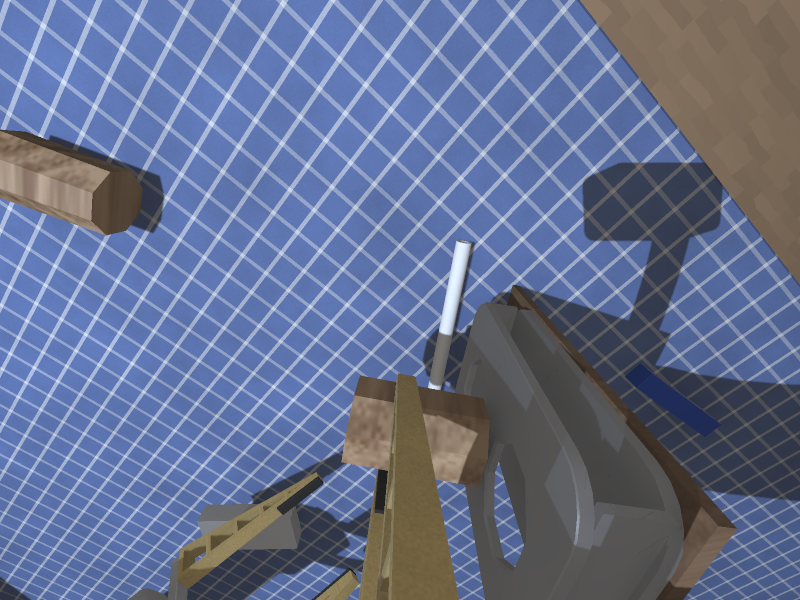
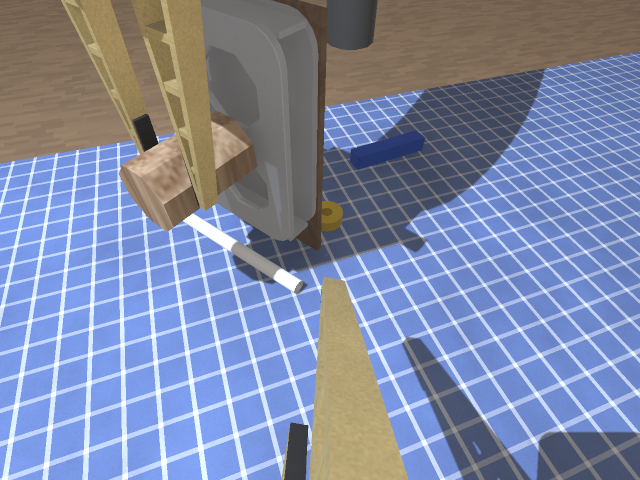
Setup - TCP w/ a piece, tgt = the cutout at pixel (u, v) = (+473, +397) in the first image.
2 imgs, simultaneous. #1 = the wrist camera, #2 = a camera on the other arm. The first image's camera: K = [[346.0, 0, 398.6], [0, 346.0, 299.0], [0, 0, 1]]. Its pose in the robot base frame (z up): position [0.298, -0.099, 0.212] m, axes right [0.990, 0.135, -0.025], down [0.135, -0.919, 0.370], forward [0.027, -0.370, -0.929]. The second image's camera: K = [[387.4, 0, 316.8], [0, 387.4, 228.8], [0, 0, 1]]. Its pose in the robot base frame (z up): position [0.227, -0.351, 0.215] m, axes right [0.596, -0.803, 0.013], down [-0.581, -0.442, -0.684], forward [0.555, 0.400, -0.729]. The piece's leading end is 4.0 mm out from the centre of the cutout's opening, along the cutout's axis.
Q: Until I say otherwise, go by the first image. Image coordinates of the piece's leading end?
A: (476, 441)

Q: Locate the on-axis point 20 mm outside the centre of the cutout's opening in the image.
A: (435, 392)

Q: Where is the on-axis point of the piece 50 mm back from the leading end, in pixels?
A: (364, 420)

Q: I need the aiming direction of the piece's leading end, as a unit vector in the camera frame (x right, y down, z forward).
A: [0.98, 0.18, 0.00]

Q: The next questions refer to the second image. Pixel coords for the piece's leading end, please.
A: (232, 143)

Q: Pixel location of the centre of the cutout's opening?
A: (243, 182)

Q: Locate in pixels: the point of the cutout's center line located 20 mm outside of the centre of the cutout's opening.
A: (218, 199)

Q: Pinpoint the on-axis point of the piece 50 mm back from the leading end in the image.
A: (156, 193)

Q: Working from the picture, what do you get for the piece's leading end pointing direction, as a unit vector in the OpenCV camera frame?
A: [0.62, -0.59, 0.51]

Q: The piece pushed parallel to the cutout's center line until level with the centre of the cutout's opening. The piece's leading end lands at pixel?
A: (237, 140)

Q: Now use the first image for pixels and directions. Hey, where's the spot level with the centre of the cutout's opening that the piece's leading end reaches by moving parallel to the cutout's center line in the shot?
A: (484, 442)

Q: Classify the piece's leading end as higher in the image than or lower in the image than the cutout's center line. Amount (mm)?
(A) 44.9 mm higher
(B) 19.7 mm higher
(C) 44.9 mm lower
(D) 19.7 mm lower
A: D

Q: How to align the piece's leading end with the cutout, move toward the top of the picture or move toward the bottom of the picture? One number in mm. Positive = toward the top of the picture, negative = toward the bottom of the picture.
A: 19.7

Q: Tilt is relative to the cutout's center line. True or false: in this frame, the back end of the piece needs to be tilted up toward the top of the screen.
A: False

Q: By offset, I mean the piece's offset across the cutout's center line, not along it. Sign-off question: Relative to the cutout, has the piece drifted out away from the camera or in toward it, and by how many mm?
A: In toward the camera, 22.9 mm

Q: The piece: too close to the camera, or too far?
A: Too close
